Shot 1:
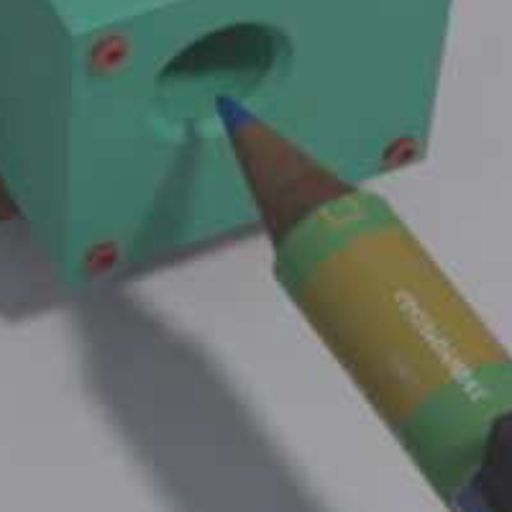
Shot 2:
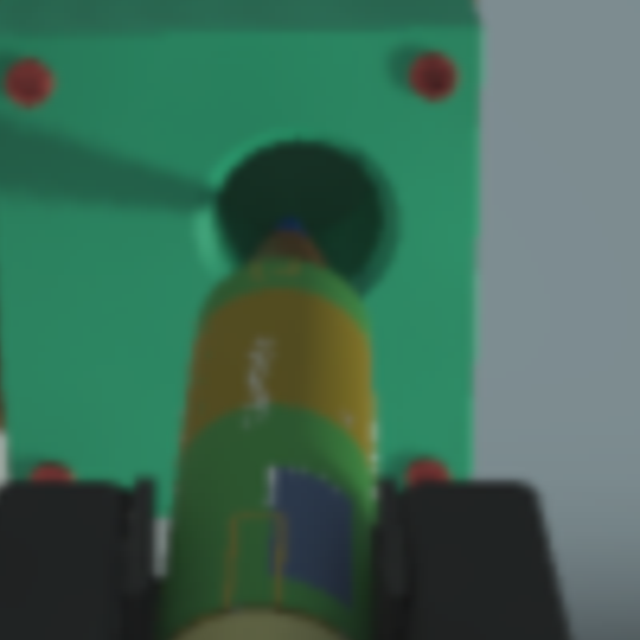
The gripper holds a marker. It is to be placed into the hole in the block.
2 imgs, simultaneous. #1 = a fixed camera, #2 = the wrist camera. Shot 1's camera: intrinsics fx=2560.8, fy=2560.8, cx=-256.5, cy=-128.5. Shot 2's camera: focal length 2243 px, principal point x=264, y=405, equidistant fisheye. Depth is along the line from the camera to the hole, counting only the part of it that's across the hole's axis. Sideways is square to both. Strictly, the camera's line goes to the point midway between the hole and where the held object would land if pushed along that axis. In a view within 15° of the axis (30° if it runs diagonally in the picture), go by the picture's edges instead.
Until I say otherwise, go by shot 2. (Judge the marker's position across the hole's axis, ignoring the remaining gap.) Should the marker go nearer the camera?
No

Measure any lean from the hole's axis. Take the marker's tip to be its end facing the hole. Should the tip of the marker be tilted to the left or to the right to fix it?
The tip should be tilted to the left.

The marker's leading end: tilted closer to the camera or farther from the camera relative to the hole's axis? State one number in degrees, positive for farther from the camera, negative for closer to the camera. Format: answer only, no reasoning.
-4
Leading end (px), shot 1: x=220, y=98
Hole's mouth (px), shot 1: x=219, y=83
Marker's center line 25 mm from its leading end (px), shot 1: x=318, y=224
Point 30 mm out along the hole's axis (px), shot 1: x=325, y=235
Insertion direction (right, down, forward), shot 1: [-0.35, -0.63, 0.70]
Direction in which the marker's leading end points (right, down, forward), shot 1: [-0.41, -0.63, 0.66]
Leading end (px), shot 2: x=290, y=224
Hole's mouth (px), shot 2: x=297, y=225
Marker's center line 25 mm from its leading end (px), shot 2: x=283, y=326
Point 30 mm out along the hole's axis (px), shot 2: x=301, y=330
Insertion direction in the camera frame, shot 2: [0.00, -0.43, 0.90]
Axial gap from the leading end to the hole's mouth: 2 mm
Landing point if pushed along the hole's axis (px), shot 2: x=289, y=218
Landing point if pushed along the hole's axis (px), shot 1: x=213, y=89

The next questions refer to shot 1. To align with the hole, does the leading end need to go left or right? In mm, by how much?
1 mm right

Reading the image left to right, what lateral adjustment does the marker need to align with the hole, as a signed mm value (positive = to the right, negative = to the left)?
+1 mm
